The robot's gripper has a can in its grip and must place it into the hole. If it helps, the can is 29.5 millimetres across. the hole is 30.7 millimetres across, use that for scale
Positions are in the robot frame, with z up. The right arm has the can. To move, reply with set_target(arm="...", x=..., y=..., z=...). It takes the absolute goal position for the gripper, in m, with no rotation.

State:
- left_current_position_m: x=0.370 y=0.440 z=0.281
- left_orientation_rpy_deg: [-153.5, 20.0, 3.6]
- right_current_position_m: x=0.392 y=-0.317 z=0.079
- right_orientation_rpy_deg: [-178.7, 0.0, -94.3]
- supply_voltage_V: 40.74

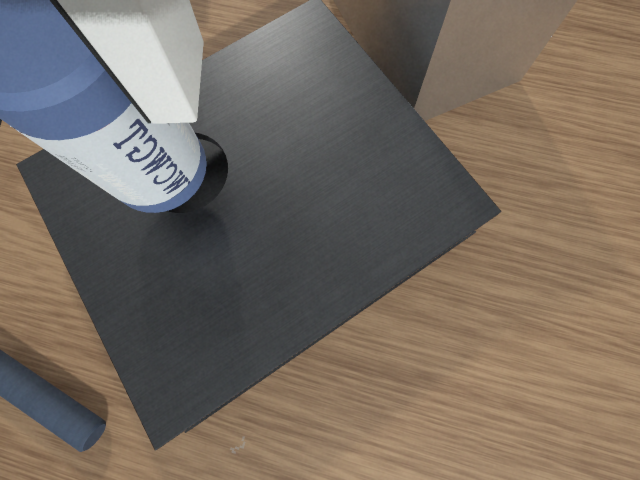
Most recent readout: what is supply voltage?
40.74 V
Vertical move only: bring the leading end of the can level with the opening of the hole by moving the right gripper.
set_target(arm="right", x=0.392, y=-0.317, z=0.064)
